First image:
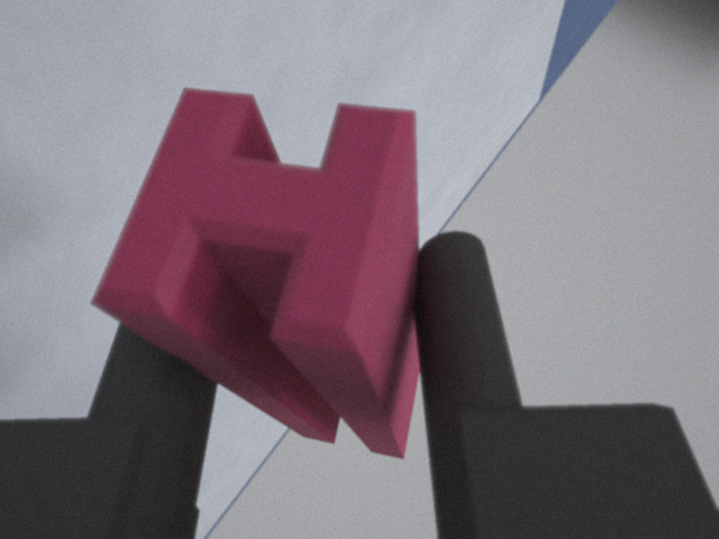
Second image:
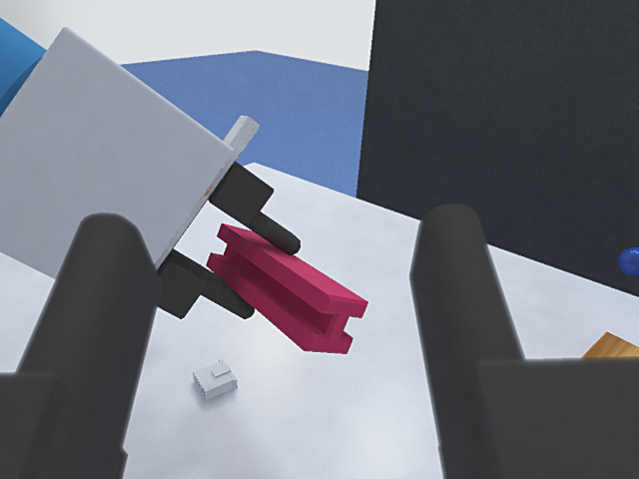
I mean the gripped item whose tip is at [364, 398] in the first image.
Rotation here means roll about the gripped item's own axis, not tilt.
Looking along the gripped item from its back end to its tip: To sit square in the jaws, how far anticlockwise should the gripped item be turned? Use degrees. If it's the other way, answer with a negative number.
14
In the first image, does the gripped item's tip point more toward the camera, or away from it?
away
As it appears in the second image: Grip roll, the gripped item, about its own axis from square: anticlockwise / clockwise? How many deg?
anticlockwise, 14°
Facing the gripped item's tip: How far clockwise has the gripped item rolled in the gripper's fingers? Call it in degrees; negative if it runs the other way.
-14
